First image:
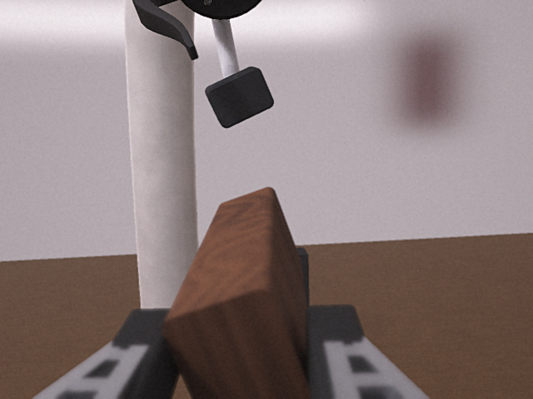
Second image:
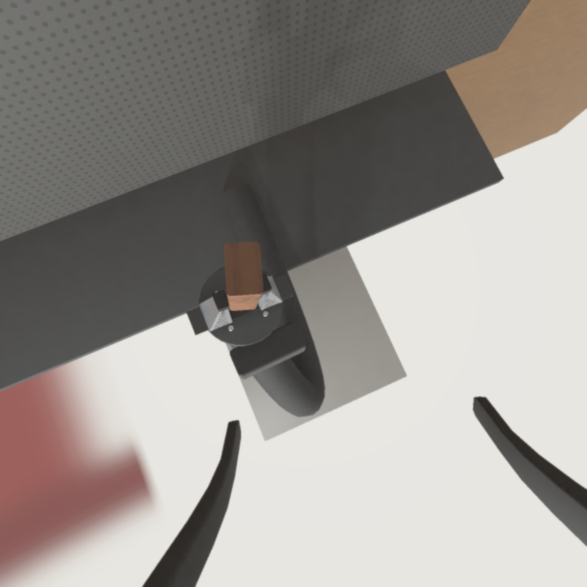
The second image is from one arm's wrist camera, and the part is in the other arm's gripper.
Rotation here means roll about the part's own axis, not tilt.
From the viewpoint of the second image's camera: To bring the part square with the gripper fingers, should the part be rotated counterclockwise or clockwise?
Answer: Counterclockwise

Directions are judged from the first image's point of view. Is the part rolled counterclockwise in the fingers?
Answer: Yes

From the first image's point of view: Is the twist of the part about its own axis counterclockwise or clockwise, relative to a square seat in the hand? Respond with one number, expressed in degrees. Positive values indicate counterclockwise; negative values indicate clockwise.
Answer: 18
